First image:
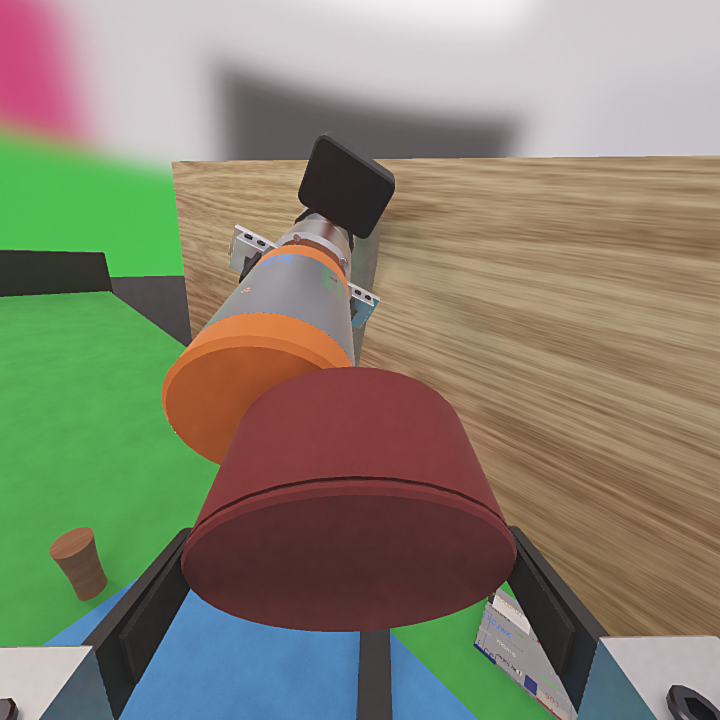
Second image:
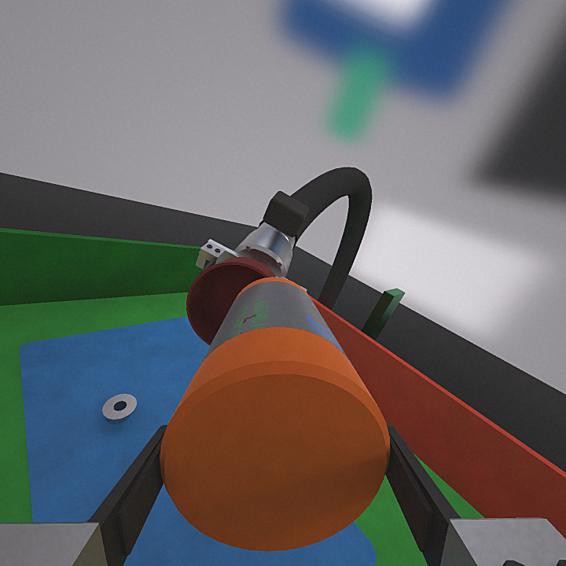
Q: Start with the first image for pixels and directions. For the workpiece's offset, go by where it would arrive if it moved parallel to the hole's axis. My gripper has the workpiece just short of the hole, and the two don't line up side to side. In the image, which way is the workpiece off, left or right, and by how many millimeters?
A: Left, 27.9 mm
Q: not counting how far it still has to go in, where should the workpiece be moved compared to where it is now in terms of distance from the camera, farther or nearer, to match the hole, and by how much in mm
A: farther, 4.6 mm
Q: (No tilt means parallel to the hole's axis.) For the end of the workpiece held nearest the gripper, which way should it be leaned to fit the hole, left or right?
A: right
